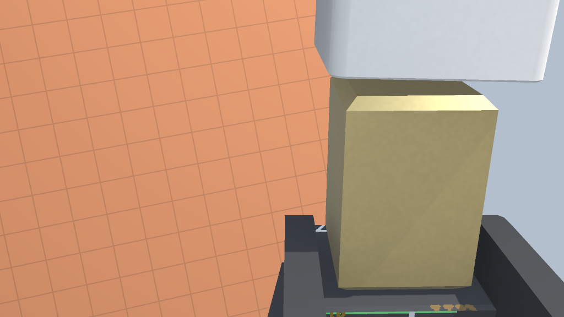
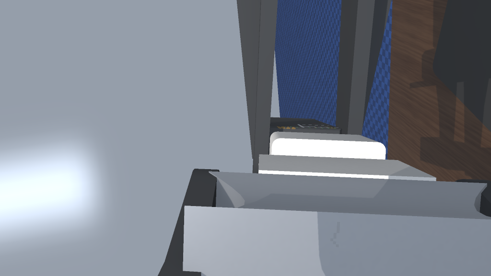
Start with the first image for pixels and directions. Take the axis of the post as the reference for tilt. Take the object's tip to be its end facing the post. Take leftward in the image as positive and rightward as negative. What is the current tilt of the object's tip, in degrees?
1.5°
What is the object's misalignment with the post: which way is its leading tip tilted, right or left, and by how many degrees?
Left, 1.5 degrees
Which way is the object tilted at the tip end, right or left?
Left
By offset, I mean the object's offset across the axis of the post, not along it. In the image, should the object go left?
Yes
